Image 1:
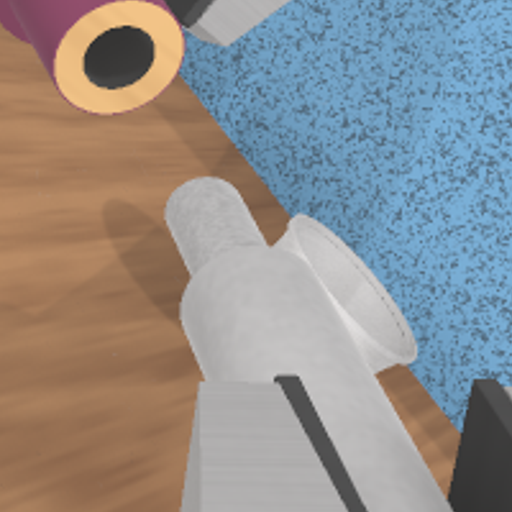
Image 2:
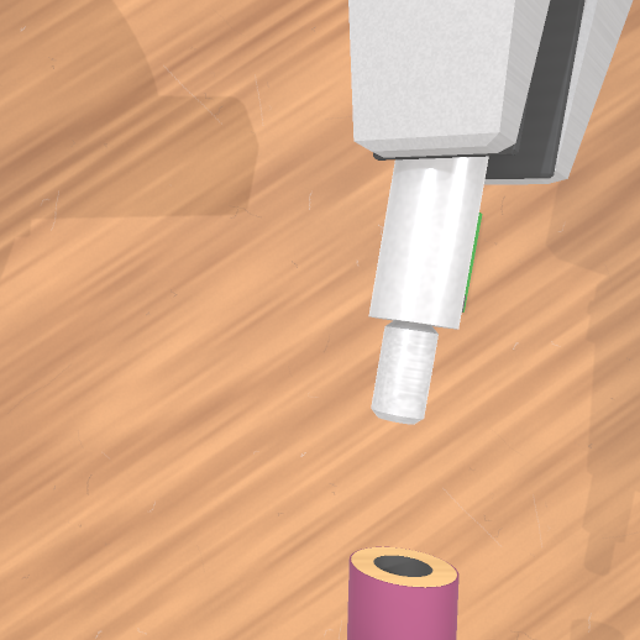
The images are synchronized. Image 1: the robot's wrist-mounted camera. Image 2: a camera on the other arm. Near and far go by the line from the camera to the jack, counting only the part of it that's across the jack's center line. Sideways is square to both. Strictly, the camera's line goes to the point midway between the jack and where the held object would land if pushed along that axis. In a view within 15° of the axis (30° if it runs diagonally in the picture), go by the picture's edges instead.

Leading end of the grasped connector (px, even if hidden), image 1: [200, 203]
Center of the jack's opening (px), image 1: [118, 57]
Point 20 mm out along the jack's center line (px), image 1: [226, 223]
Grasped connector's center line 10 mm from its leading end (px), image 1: [246, 295]
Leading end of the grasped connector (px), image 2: [395, 420]
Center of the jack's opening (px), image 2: [402, 565]
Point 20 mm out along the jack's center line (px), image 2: [408, 388]
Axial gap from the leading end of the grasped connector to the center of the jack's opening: 16.2 mm
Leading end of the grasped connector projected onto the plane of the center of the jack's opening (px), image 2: [391, 562]
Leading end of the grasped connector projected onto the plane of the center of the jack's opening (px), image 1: [116, 71]
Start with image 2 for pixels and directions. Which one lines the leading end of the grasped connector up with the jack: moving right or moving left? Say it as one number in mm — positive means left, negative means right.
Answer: -1.2
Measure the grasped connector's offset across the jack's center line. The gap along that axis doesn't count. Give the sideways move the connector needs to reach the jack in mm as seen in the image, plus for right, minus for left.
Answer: +1.2 mm
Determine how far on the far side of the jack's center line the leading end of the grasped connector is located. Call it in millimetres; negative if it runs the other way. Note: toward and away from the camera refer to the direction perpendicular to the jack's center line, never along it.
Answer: +0.6
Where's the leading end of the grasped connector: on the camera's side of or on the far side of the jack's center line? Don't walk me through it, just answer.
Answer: Far side
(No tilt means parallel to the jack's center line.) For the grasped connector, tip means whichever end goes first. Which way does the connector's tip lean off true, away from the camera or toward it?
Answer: Toward
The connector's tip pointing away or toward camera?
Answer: toward
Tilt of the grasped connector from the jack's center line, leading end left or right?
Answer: Left
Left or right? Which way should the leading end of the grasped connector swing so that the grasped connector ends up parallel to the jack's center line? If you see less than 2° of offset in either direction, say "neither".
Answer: Right
